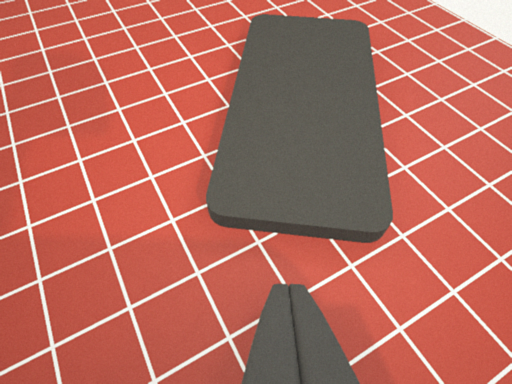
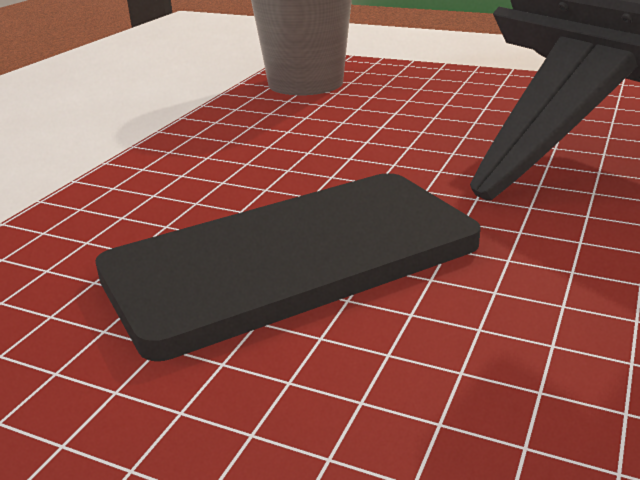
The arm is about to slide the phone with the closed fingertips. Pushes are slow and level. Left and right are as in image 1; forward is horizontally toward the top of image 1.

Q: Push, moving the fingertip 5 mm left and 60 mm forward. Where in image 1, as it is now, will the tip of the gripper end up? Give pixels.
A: (268, 153)

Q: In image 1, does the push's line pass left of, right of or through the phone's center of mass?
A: Left of it

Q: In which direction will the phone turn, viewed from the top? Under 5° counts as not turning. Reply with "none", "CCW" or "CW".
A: CW
